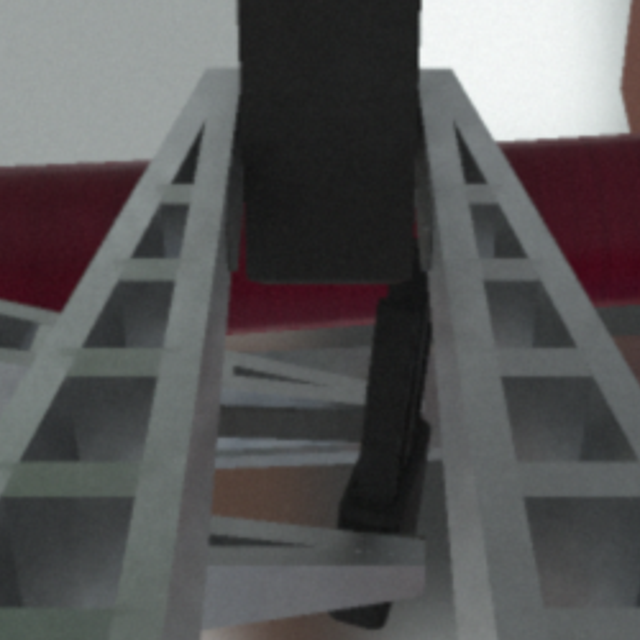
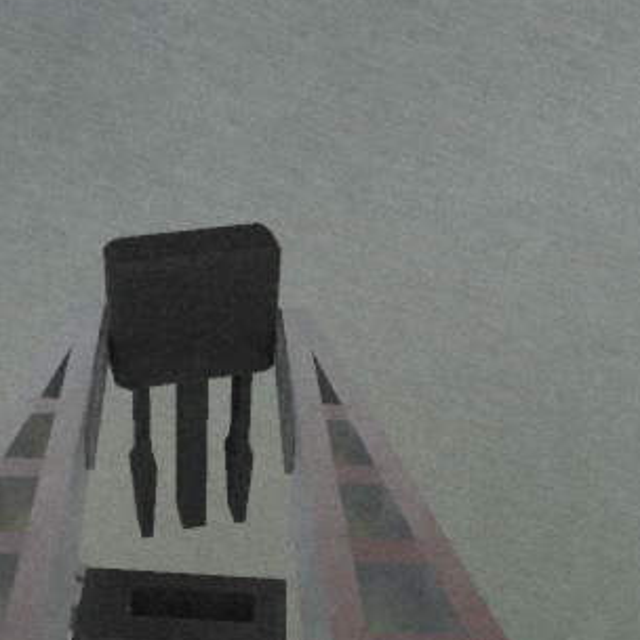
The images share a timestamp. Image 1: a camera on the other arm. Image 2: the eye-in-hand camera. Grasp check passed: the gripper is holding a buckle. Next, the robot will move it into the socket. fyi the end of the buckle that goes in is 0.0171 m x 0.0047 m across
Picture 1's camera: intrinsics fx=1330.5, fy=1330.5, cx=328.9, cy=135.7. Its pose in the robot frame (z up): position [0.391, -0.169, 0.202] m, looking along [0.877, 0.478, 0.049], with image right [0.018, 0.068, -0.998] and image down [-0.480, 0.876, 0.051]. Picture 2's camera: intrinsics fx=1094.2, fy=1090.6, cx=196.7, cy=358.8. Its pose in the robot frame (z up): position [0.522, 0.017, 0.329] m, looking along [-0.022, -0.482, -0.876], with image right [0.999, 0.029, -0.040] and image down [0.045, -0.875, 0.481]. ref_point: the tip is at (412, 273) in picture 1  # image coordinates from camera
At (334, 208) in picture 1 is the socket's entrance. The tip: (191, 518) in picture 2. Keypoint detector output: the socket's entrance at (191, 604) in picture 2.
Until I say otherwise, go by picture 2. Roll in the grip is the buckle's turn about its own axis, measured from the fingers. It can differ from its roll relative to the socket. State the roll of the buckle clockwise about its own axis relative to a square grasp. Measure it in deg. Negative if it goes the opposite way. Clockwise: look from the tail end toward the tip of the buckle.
-13
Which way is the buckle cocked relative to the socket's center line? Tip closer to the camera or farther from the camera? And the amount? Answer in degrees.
5° farther
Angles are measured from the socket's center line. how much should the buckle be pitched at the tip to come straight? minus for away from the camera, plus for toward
+5°
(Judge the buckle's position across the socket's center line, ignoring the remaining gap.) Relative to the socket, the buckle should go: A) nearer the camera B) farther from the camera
A
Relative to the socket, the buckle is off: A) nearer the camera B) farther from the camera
B
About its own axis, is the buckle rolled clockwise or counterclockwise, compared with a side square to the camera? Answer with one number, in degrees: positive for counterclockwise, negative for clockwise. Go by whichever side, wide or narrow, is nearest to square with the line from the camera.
+13
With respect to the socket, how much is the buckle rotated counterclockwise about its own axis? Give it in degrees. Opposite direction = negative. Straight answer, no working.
+16
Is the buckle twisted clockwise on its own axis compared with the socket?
no
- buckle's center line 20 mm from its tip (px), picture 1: (394, 409)
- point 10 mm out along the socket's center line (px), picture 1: (334, 281)
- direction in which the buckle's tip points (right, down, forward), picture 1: [0.08, -0.88, -0.47]
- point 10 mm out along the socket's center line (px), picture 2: (193, 552)
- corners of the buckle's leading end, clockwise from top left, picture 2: (136, 515), (238, 499), (246, 521), (142, 538)
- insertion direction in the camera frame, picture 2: [-0.03, 0.84, 0.54]
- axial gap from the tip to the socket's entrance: 8.2 mm
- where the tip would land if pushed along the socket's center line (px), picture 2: (189, 560)
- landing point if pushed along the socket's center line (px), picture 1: (414, 212)
